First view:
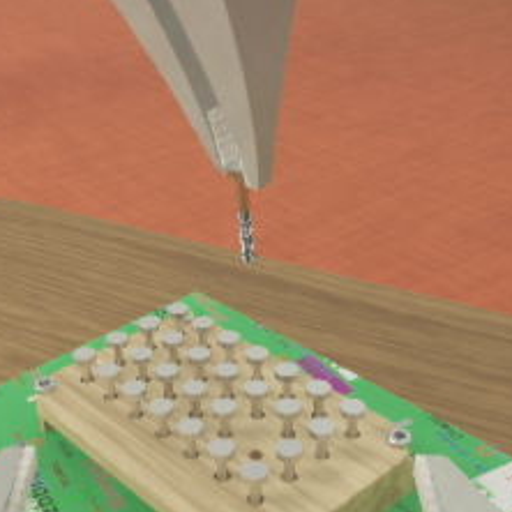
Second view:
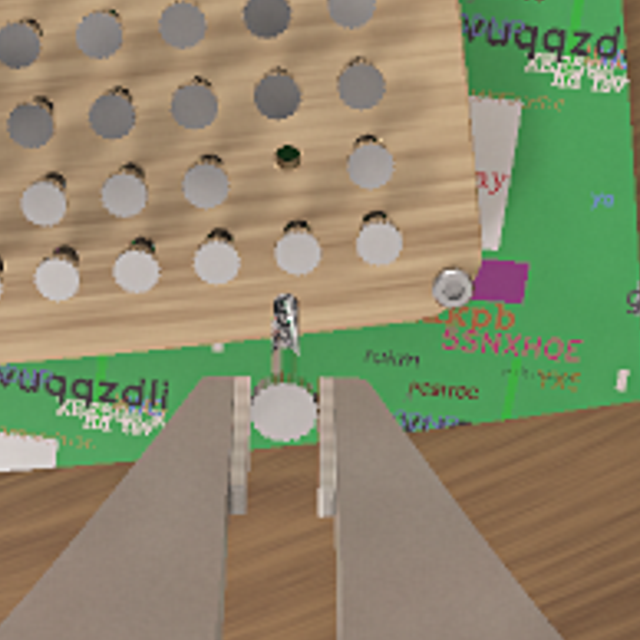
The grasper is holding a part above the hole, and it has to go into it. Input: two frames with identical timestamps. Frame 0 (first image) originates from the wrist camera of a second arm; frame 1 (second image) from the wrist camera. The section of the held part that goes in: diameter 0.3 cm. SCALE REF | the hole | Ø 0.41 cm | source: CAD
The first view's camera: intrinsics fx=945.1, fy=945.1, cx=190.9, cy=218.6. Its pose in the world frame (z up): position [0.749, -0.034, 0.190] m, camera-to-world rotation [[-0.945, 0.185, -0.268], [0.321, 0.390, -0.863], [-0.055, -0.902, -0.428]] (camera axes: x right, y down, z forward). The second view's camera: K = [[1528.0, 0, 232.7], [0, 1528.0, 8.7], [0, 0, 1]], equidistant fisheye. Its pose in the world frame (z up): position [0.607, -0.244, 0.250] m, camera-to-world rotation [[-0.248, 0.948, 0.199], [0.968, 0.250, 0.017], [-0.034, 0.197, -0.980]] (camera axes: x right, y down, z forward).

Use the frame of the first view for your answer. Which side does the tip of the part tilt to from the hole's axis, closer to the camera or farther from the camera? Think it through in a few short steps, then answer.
If it were straight, the part would be seen about 62° from end-on
It's seen about 60° from end-on
Its tail end leans 62 - 60 = 2° closer to the camera, so its tip points farther from the camera
Final answer: farther

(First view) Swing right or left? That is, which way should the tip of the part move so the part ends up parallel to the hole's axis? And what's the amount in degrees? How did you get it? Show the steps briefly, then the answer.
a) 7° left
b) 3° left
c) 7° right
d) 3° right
Tip at (249, 260)
20 mm back along its center line: (242, 187)
If it were straight, that would be at (246, 186)
The difference has a component of 4.6 px left
At about 4.23 px/mm, that's 4.6 / 4.23 = 1.1 mm
Its tail end leans asin(1.1 / 20) = 3° that way, so its tip points right
Final answer: b
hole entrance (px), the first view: (256, 454)
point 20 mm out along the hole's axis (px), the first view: (254, 393)
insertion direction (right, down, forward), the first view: [0.06, 0.90, 0.43]
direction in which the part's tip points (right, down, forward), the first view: [0.11, 0.88, 0.45]
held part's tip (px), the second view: (285, 303)
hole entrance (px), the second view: (288, 158)
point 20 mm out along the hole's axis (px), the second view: (288, 198)
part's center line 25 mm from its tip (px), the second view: (284, 408)
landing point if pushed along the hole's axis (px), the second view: (286, 158)
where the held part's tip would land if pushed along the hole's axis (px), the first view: (255, 453)
